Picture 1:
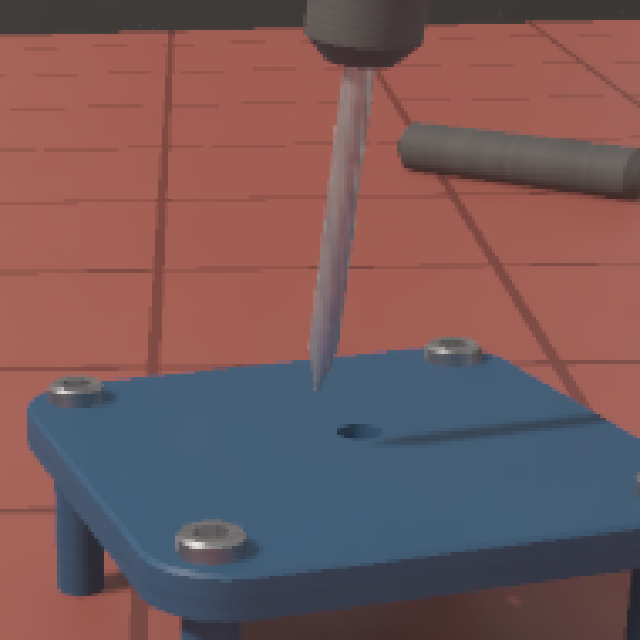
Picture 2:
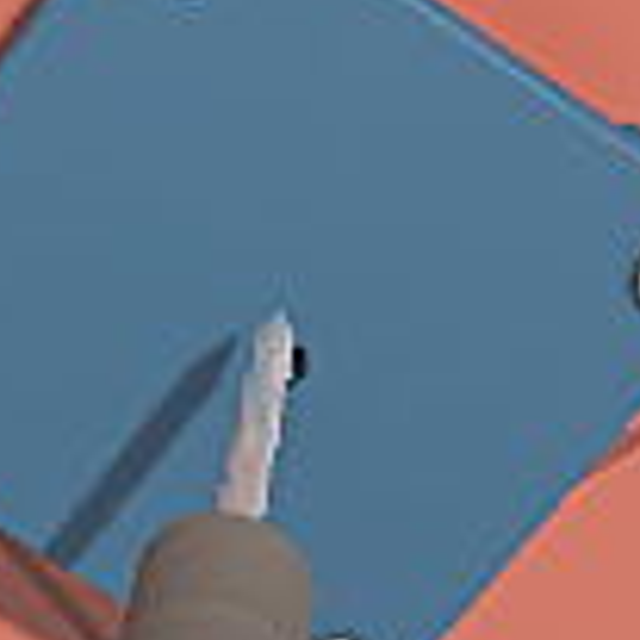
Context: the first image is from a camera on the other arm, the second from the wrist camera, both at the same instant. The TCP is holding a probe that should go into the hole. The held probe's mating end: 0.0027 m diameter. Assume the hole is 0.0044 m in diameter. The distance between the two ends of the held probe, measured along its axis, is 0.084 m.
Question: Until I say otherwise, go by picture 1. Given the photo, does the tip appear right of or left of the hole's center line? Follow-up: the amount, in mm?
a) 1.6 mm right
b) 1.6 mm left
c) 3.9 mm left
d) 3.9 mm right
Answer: c

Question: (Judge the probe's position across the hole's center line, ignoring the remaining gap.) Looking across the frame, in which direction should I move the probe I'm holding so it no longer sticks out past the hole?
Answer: To the right.

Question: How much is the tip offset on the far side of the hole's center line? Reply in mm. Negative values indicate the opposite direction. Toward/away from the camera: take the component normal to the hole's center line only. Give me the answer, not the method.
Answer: -6.4

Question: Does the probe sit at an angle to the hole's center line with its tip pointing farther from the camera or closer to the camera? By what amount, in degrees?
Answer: farther, 3°

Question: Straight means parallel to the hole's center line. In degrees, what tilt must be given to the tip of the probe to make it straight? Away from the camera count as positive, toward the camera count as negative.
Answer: -3°
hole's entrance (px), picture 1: (359, 431)
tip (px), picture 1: (317, 390)
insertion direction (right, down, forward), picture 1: [0.03, 0.92, 0.39]
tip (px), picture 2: (280, 311)
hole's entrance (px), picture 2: (279, 363)
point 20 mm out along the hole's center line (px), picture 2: (283, 522)
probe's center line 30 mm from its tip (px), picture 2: (227, 571)
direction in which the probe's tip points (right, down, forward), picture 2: [0.11, -0.29, 0.95]
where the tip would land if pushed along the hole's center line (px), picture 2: (279, 270)
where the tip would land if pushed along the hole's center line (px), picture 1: (316, 453)

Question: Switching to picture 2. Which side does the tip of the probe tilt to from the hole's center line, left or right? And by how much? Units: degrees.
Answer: right, 7°
